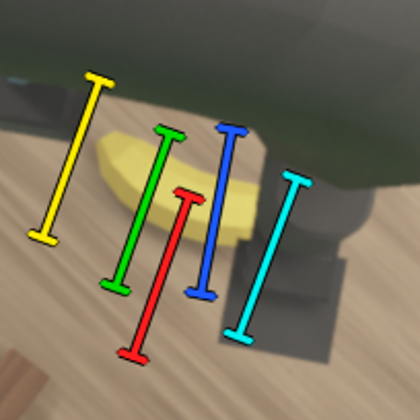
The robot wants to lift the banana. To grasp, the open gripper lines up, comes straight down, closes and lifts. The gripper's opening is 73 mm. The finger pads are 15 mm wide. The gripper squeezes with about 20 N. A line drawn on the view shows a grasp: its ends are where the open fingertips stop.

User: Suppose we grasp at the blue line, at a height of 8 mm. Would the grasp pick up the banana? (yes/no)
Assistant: yes
